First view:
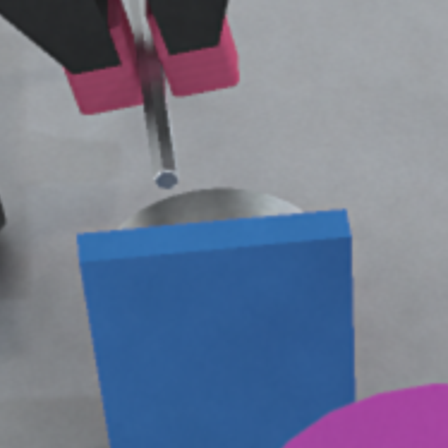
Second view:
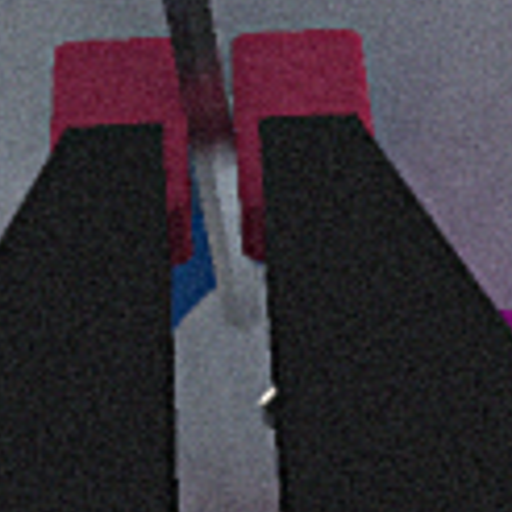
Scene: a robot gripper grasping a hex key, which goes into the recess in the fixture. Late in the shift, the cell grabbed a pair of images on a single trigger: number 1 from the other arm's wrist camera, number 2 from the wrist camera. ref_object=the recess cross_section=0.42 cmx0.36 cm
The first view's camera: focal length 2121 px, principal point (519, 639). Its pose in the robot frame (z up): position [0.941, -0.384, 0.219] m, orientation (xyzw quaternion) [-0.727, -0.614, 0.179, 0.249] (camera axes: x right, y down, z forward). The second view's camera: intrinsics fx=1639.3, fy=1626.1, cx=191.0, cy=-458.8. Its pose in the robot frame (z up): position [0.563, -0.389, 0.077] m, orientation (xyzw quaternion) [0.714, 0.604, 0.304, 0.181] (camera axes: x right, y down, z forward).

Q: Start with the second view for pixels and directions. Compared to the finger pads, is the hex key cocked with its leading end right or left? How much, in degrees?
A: 4° right
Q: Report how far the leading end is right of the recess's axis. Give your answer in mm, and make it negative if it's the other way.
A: -2.5
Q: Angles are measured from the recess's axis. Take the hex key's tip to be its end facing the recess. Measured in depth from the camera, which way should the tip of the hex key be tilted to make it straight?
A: Away from the camera
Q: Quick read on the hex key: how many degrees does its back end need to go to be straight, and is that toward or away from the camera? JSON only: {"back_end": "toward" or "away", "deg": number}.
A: {"back_end": "toward", "deg": 2}
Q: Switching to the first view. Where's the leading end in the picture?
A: (166, 180)
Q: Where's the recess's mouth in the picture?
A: (200, 292)
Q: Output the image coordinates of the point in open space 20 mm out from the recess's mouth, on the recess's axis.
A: (186, 190)
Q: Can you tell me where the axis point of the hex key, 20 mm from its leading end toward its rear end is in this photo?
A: (154, 91)
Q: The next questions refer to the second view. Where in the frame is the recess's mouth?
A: (282, 409)
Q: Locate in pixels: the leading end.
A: (243, 312)
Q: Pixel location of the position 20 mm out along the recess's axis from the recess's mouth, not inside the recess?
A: (271, 320)
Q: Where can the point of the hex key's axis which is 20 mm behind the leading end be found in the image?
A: (222, 196)
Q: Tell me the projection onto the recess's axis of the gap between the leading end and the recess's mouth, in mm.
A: 22.7
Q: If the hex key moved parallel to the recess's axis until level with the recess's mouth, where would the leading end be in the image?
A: (257, 413)
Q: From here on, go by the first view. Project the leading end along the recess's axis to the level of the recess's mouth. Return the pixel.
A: (181, 295)
